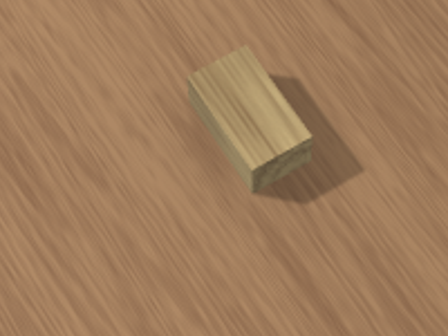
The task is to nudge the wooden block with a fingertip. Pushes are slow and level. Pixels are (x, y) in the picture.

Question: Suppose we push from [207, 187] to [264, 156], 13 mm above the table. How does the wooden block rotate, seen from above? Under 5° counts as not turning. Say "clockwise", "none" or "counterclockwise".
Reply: counterclockwise
